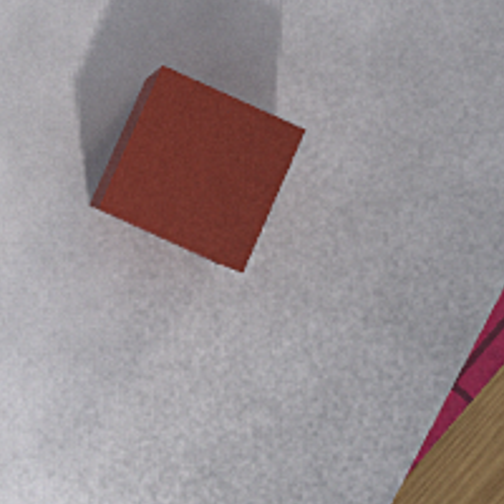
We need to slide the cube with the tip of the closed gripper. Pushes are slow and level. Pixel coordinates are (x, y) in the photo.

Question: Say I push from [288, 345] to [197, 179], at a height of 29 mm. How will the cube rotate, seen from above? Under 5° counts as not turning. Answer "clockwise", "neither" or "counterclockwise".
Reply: clockwise
